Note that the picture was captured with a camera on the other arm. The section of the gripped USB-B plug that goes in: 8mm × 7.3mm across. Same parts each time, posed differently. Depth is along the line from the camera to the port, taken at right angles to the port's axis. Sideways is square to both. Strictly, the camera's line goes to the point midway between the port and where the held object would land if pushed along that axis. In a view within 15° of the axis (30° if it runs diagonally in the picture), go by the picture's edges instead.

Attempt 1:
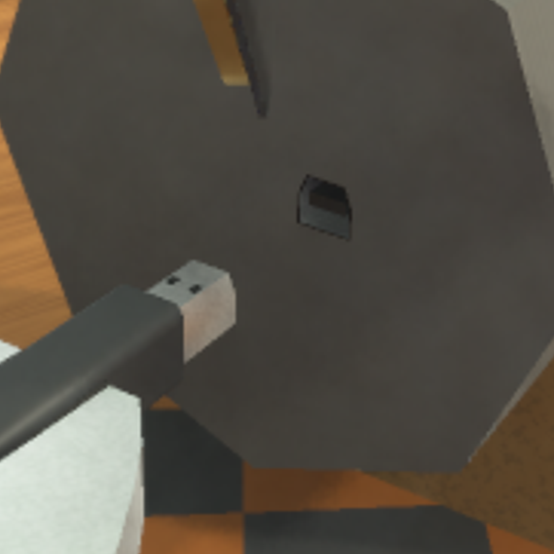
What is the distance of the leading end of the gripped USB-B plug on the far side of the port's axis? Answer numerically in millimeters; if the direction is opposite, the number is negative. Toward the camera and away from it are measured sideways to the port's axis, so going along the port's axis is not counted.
0.0
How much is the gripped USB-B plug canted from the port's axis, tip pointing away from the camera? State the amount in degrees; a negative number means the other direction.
0
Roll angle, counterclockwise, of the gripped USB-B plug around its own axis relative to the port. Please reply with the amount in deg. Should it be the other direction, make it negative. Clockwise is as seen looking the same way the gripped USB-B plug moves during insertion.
0
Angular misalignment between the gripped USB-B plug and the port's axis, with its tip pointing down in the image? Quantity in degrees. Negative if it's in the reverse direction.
0
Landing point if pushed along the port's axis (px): [324, 206]

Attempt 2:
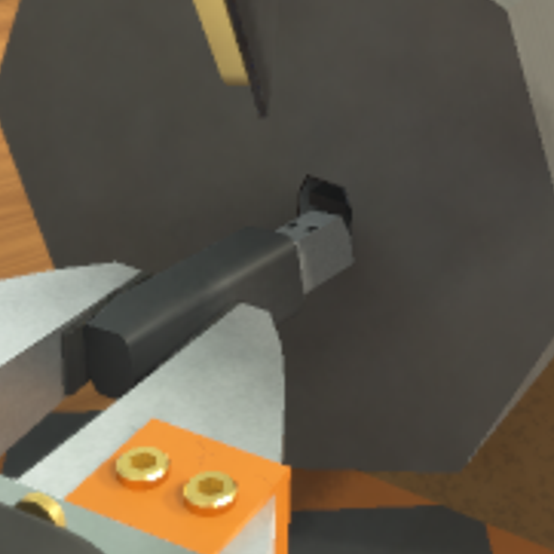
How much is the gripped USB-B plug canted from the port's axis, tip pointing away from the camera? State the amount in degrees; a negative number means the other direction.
-5
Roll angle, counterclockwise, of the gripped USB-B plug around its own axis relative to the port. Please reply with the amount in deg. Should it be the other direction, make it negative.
+12
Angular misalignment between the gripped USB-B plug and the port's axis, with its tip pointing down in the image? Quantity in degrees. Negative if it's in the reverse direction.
+5
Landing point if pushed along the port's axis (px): [338, 229]

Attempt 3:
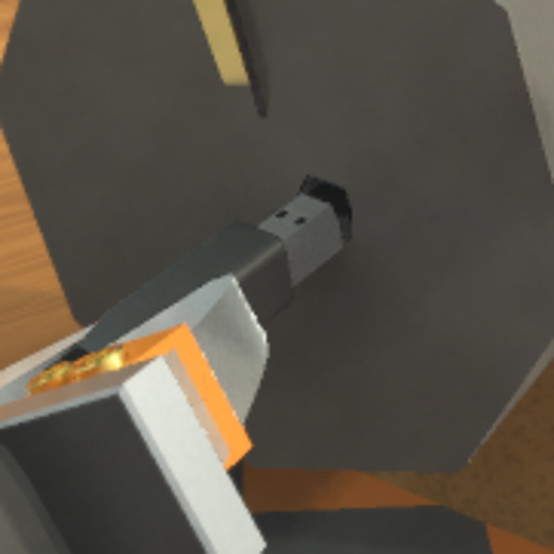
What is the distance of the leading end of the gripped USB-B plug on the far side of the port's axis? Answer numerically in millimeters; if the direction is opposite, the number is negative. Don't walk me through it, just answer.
+1.0
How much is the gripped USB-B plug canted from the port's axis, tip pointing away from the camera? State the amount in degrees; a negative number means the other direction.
-12
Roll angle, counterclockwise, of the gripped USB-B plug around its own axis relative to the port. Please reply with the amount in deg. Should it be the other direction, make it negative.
+4
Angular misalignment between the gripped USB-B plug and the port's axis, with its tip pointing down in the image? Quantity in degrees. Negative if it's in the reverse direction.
0
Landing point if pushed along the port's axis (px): [324, 215]

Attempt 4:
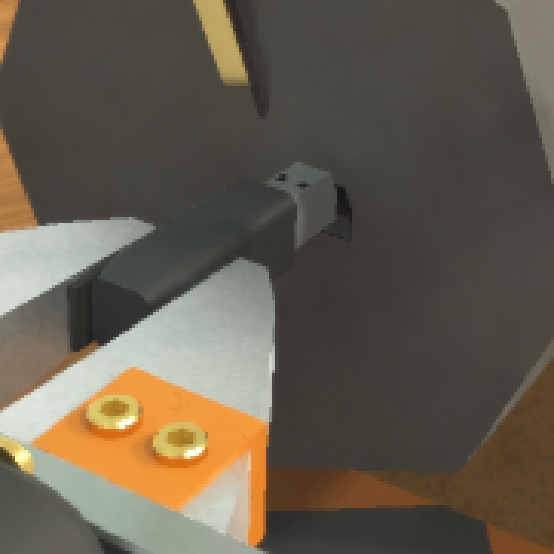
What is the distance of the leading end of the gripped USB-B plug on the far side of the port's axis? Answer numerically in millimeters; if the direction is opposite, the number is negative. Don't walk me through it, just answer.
-3.1
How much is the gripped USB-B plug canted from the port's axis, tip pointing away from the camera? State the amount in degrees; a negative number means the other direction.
+1
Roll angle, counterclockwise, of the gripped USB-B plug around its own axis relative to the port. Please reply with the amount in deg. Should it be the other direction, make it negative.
-1
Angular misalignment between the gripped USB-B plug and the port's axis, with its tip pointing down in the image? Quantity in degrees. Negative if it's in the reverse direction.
+1
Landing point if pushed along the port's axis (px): [325, 180]

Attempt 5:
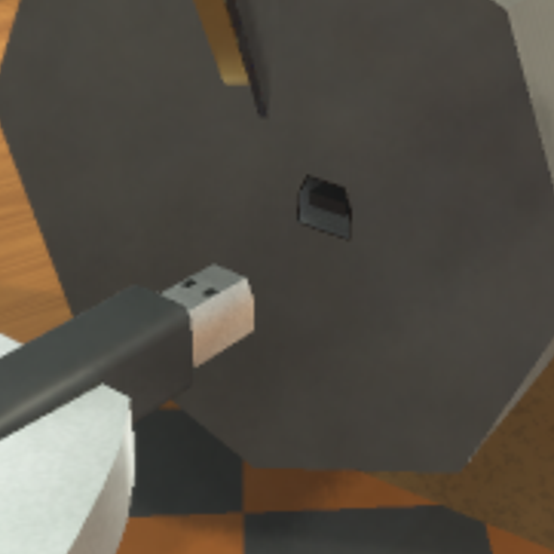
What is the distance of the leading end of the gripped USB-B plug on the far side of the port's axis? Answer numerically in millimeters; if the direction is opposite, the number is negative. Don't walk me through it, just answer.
-3.5
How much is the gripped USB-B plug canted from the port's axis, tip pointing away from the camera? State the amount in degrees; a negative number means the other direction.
-5
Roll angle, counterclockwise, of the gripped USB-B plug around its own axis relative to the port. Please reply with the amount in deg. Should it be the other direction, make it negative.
+3
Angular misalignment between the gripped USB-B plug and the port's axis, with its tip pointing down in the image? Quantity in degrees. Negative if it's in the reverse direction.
+5
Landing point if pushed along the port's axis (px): [347, 207]

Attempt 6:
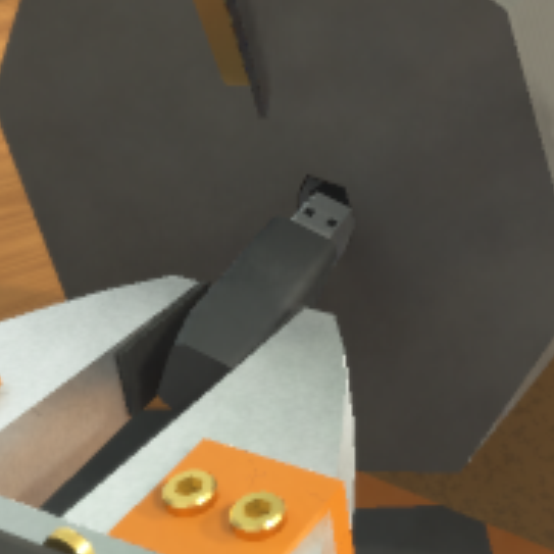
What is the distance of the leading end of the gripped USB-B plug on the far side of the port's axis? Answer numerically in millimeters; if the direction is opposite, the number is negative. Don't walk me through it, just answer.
-2.1
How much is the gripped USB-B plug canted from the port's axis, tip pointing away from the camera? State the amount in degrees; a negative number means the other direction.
+7
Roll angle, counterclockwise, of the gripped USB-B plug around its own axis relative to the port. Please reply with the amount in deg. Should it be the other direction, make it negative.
-16
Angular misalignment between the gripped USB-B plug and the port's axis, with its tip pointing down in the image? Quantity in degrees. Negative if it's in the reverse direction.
-9
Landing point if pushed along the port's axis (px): [340, 209]

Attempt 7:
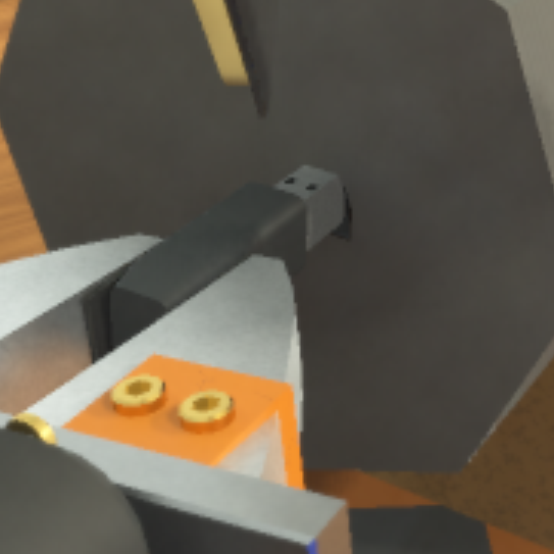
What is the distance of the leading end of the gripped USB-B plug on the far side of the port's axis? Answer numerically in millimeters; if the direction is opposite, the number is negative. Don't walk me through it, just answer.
-3.0
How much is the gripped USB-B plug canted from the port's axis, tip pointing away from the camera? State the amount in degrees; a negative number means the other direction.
+1
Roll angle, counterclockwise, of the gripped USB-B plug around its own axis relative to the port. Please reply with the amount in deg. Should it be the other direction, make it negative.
0
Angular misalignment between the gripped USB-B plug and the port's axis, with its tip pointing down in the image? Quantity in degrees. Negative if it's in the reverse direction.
-1
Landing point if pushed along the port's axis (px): [328, 186]

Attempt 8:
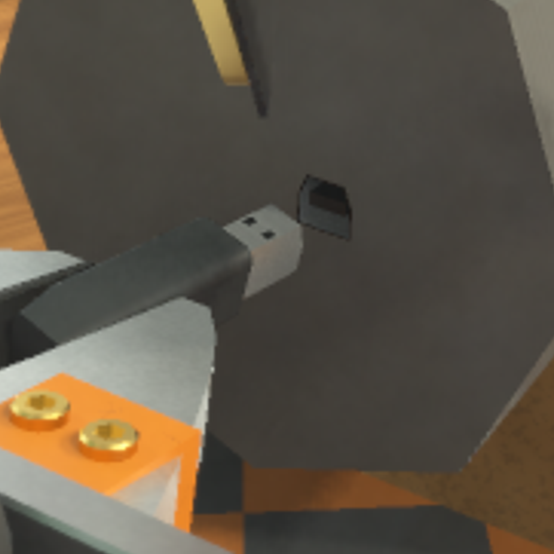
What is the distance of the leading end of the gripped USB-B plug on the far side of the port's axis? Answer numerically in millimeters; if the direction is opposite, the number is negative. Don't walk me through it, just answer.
-1.6
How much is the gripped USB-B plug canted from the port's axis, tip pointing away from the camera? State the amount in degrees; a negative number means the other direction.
-4
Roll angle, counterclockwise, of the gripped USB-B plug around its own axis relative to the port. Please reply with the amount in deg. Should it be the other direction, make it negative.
-13
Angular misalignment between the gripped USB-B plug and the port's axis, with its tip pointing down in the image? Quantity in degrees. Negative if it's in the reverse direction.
+7
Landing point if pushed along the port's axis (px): [329, 199]
